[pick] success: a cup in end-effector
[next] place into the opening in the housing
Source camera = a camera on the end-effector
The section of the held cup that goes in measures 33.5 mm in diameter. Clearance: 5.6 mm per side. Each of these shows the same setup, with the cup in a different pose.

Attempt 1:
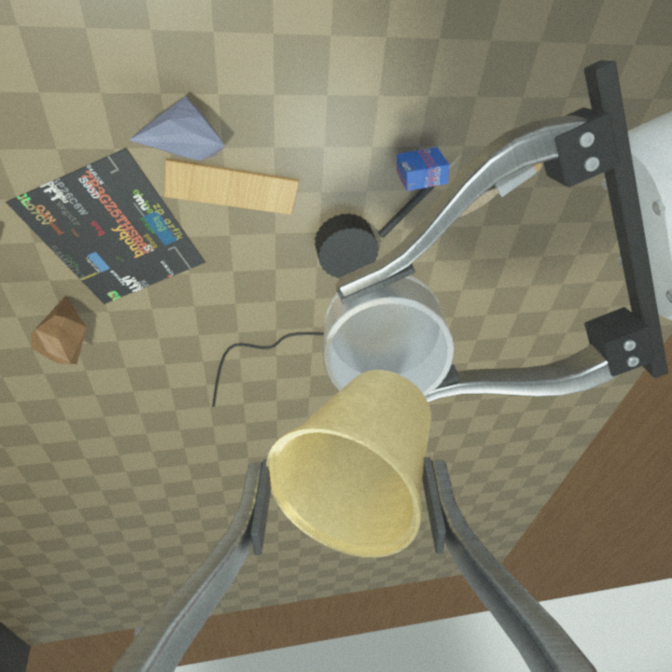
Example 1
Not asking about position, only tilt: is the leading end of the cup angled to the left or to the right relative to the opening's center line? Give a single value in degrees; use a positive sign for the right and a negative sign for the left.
+22.1
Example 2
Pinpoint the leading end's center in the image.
[386, 408]

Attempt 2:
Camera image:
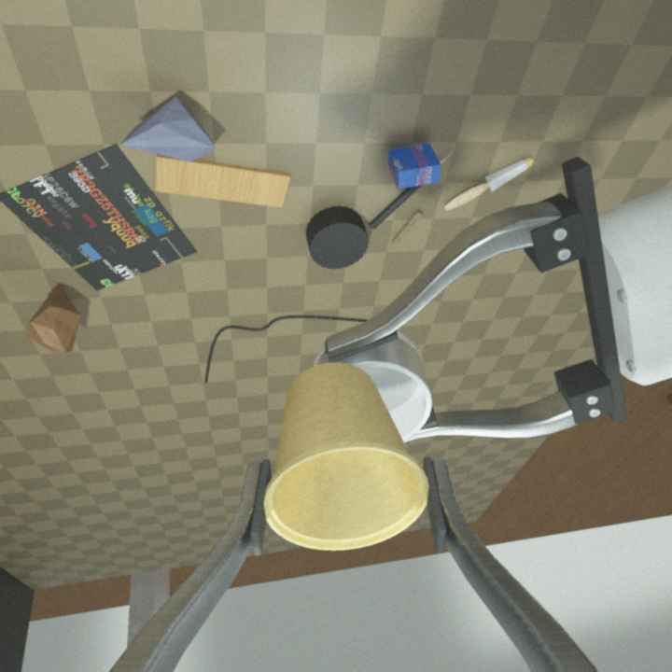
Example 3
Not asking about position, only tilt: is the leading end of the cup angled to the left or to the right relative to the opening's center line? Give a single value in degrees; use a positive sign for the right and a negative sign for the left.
-6.0
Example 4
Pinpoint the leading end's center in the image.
[332, 397]

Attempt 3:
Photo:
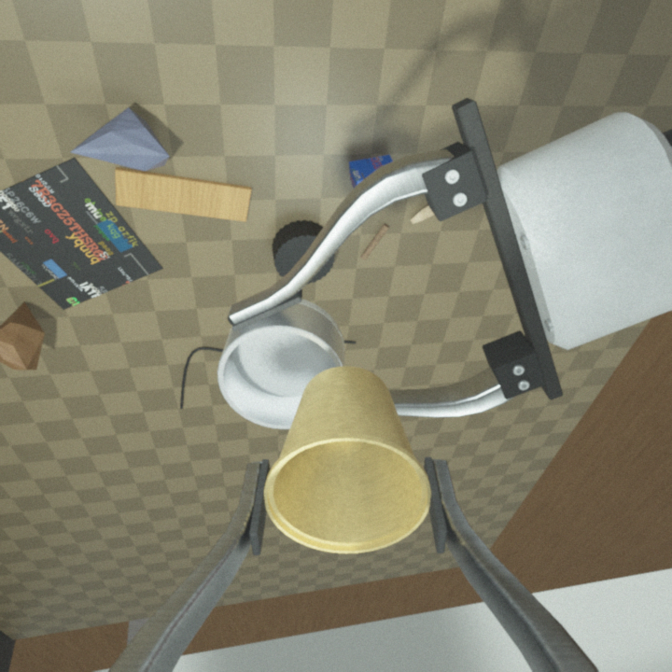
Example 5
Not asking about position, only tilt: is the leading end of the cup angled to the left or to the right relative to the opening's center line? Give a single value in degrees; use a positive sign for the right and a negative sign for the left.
+0.3
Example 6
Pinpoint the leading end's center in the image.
[346, 402]
